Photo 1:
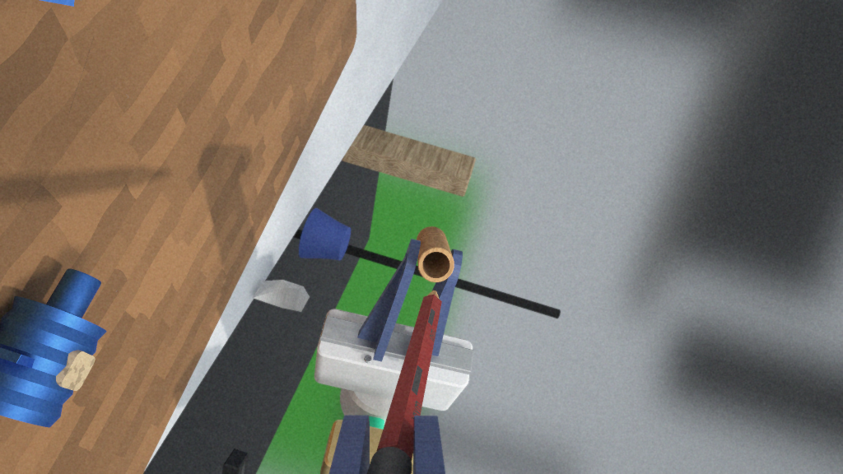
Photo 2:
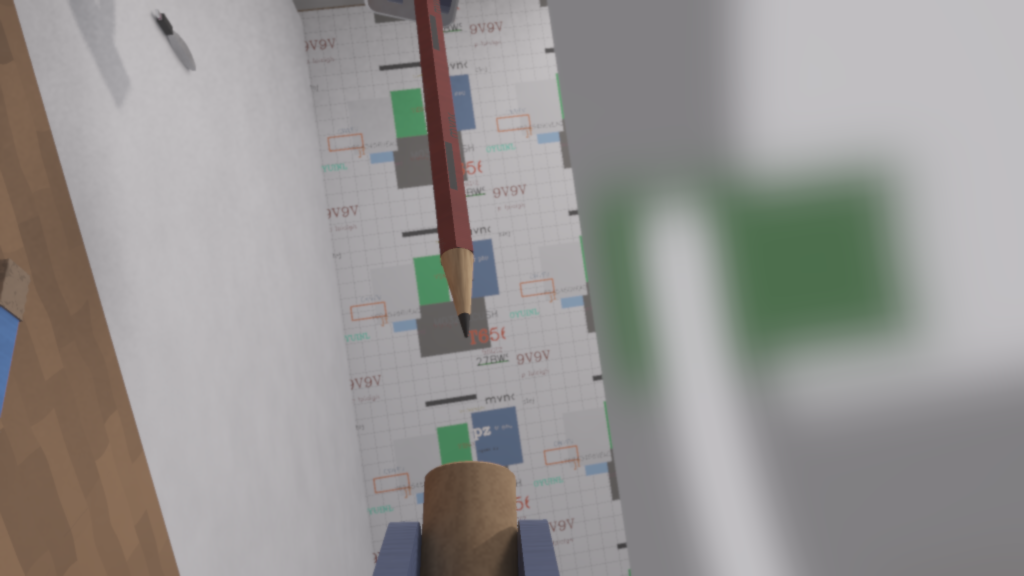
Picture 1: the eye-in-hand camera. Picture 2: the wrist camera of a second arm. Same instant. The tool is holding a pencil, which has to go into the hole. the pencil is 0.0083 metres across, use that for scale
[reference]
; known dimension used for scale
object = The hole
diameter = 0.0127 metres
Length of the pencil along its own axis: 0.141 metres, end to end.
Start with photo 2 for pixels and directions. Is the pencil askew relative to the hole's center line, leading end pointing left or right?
right
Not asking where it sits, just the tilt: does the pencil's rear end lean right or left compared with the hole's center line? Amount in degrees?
7° left
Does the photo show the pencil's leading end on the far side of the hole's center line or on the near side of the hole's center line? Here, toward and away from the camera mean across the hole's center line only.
near side
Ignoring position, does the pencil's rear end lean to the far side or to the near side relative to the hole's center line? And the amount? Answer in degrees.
1° to the near side
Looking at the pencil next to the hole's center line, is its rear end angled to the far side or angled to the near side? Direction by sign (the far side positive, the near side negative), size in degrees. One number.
-1
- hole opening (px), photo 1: (436, 265)
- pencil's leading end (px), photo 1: (434, 290)
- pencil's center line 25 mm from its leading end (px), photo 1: (430, 308)
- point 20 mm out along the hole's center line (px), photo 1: (438, 276)
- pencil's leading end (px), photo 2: (466, 336)
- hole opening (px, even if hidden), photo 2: (470, 477)
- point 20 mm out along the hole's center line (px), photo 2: (470, 380)
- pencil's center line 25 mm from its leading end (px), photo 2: (454, 239)
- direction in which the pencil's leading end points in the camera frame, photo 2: [0.14, 0.82, -0.56]
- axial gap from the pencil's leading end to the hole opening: 28 mm
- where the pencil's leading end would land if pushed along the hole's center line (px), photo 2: (464, 469)
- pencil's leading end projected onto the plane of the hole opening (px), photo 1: (432, 273)
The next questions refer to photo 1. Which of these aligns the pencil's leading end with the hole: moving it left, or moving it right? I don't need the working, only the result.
right
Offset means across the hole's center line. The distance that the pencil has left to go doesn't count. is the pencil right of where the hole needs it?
no
